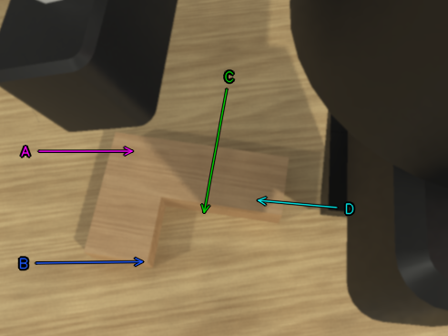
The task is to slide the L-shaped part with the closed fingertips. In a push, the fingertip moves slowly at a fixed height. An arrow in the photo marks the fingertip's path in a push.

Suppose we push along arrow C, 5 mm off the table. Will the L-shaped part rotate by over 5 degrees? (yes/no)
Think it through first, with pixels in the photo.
The push goes from [226, 89] to [204, 212].
In the photo, it goes mostly down.
The center of mass is at [179, 190].
The push's line passes right of the center of mass.
Pushing down, right of the center of mass, turns it clockwise.
Answer: yes
